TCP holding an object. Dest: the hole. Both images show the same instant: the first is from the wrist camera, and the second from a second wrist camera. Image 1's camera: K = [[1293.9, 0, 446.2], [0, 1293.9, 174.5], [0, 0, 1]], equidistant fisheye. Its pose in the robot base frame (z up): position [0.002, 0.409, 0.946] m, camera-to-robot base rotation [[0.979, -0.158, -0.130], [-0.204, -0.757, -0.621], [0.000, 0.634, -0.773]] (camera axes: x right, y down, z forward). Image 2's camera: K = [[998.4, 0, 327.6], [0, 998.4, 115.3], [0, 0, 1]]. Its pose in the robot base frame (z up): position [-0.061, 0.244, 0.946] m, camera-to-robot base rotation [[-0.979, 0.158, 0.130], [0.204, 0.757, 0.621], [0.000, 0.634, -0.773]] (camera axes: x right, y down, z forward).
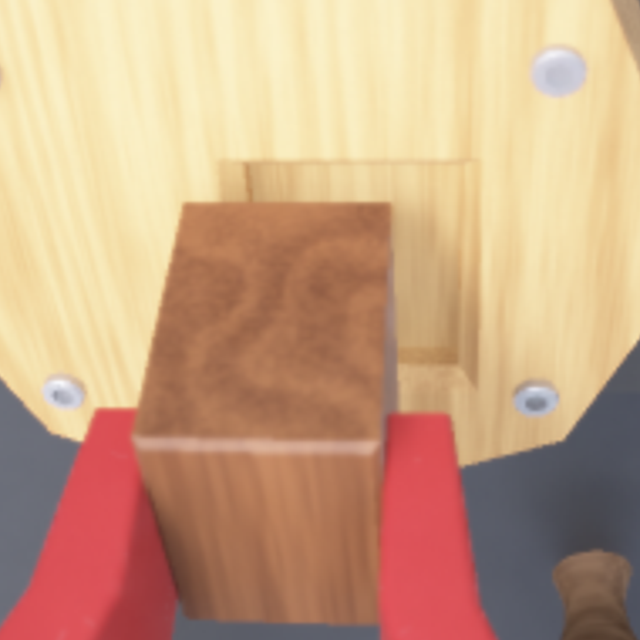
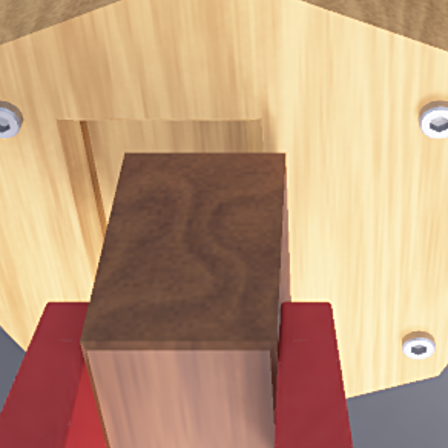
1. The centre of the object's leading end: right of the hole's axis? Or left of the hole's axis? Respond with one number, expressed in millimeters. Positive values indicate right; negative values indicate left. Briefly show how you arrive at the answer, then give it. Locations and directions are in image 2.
Leading end at (213,227), hole at (171,213)
Gap along the axis ≈ 2.2 mm
Pushed straight in, it lands at (215,214)
Its miss has a component of 43.3 px right
Scale that way ≈ 8.1 px/mm
Offset = 43.3 / 8.1 = 5.3 mm
So: 5.3
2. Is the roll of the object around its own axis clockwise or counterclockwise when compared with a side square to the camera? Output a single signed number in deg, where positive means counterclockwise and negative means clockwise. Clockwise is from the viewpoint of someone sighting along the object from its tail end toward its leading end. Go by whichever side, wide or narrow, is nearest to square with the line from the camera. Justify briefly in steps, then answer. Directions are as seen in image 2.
Across its leading end, its midline runs from (144,227) to (283,227)
Square to the camera, that would run from (143,219) to (283,235)
So it's rolled about 9° counterclockwise
So: 9
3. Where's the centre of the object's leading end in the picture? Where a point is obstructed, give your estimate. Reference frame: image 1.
(298,300)
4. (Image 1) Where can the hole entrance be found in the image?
(356,285)
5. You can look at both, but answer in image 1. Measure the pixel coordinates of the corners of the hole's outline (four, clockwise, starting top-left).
(240,177), (460,177), (458,379), (268,377)
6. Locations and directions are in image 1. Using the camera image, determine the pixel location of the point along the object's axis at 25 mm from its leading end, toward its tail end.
(273,517)
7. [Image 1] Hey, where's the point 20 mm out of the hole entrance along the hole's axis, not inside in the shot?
(344,450)
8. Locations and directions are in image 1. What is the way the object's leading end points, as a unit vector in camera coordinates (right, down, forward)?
[0.00, -0.63, 0.77]
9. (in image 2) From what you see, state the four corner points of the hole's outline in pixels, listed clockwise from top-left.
(75,131), (244,131), (255,284), (108,284)
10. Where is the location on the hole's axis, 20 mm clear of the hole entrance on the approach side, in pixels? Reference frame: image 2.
(149,344)
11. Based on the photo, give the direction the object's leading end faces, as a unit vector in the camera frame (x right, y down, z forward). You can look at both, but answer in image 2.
[0.00, -0.63, 0.77]
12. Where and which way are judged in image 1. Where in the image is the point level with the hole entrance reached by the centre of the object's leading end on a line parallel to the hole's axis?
(300,284)
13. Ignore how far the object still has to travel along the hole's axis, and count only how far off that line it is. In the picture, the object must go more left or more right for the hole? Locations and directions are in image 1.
More right
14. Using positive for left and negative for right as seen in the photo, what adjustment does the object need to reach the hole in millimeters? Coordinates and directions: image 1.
-5.4 mm
